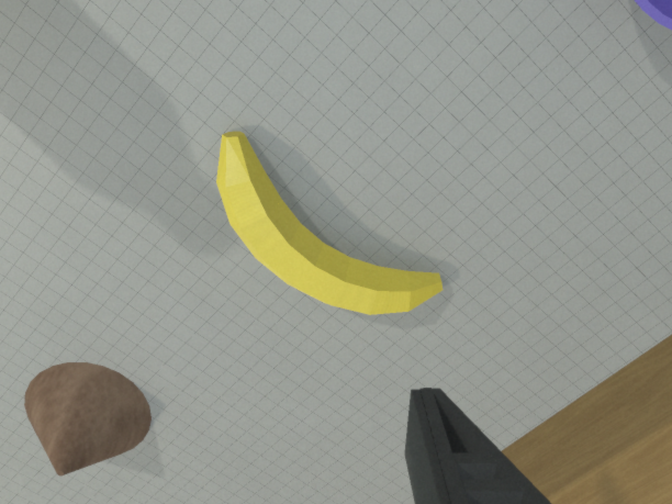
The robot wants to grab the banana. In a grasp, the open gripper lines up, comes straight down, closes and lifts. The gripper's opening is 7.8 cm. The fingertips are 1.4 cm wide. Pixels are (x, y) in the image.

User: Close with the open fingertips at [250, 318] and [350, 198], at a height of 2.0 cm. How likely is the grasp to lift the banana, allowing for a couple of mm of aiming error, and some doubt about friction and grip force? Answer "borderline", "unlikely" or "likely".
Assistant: borderline
